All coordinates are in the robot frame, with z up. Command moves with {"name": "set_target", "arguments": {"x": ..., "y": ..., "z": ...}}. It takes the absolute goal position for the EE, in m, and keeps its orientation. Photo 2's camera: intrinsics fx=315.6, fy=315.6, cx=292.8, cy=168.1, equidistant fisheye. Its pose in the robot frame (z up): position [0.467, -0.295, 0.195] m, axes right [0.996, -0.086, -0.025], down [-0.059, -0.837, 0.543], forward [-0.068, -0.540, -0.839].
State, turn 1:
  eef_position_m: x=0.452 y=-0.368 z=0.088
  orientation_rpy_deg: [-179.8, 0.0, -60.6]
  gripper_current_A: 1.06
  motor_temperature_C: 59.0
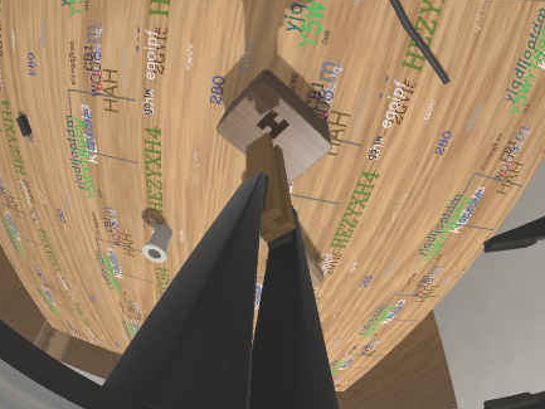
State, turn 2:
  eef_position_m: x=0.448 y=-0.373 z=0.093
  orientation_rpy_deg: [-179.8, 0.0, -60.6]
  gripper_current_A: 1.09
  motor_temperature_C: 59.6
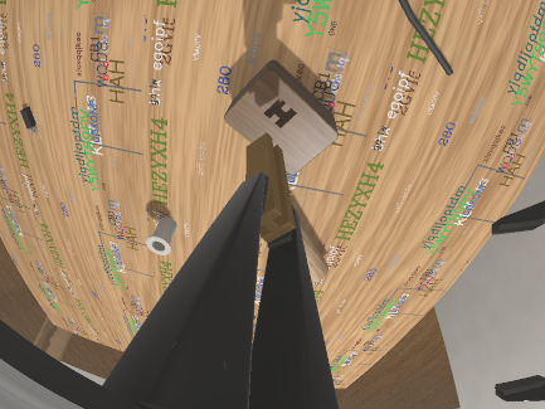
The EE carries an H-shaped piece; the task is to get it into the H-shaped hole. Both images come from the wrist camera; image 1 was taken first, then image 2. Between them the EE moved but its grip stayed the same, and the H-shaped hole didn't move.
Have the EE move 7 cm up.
{"name": "set_target", "arguments": {"x": 0.448, "y": -0.373, "z": 0.163}}
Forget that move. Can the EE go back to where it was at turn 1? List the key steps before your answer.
Now at x=0.448 y=-0.373 z=0.093
Move by x=0.004 y=0.005 z=-0.005
x: 0.448 + 0.004 = 0.452
y: -0.373 + 0.005 = -0.368
z: 0.093 - 0.005 = 0.088
Answer: {"name": "set_target", "arguments": {"x": 0.452, "y": -0.368, "z": 0.088}}
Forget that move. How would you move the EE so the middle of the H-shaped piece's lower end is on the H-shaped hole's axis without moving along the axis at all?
{"name": "set_target", "arguments": {"x": 0.455, "y": -0.367, "z": 0.093}}
